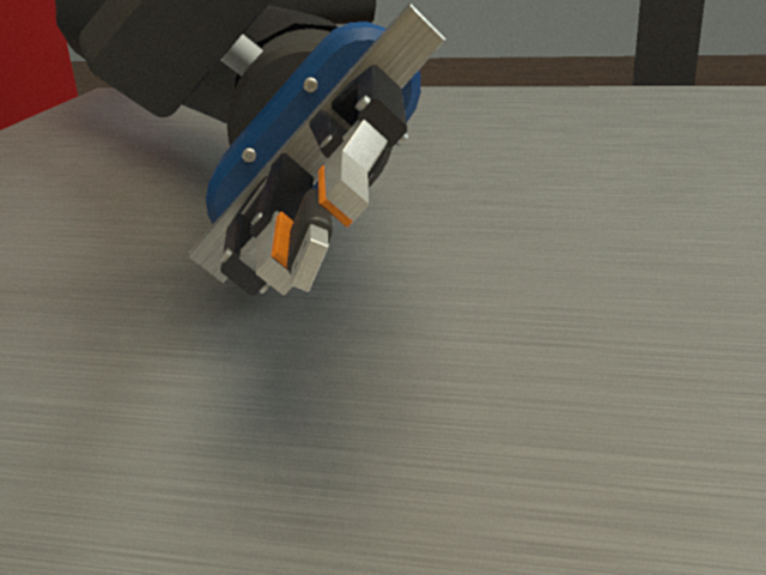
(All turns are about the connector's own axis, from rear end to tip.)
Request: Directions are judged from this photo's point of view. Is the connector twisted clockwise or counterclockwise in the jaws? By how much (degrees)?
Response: 18.9° counterclockwise

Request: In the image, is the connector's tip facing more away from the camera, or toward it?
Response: Toward

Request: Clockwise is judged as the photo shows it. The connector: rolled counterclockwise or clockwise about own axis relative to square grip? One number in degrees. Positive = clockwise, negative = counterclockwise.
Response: -18.9

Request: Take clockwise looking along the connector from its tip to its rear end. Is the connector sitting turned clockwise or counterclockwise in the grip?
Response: Counterclockwise

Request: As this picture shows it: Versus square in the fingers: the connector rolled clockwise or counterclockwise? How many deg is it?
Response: 18.9° counterclockwise
